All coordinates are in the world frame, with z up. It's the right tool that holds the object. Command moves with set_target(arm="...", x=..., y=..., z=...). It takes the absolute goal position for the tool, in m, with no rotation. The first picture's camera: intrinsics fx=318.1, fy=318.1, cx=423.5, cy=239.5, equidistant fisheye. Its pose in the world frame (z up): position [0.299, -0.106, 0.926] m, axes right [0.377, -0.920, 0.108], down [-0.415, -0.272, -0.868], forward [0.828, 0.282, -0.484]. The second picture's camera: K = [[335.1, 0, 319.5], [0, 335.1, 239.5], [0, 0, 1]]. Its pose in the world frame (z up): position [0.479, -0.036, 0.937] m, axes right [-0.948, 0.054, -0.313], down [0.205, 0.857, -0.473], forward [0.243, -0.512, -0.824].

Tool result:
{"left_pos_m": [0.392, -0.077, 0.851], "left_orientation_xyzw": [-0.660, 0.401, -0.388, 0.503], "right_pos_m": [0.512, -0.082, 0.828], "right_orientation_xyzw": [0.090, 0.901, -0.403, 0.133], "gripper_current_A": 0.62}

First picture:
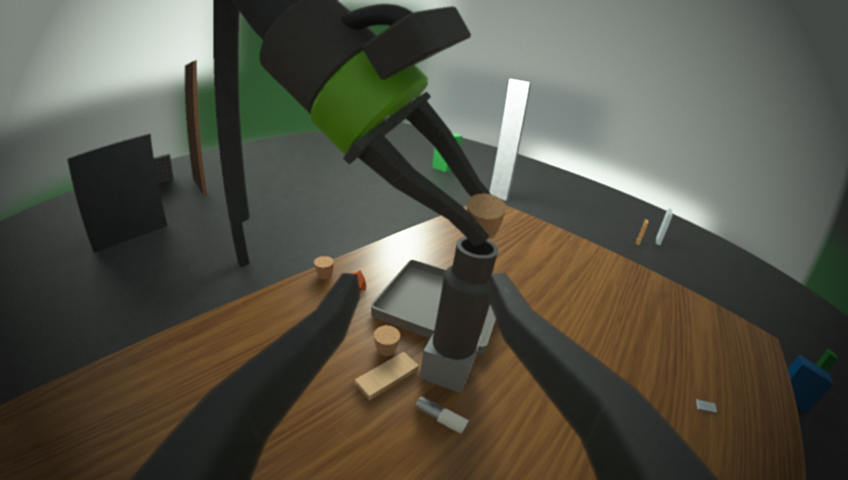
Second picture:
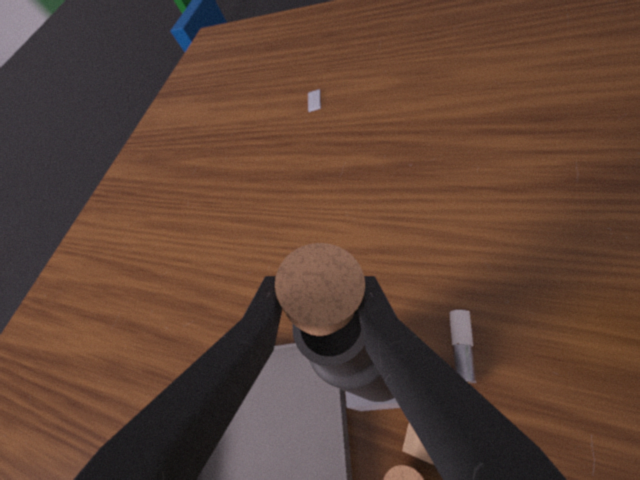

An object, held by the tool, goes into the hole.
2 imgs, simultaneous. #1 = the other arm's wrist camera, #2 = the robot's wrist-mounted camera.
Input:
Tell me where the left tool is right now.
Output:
[0.392, -0.077, 0.851]
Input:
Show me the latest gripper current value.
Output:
0.62 A
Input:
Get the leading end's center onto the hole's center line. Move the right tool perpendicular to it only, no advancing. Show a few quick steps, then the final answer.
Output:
Now at [0.512, -0.082, 0.828]
Move by [0.001, 0.002, 0.000]
x: 0.512 + 0.001 = 0.513
y: -0.082 + 0.002 = -0.080
z: 0.828 + 0.000 = 0.828
=> set_target(arm="right", x=0.513, y=-0.080, z=0.828)
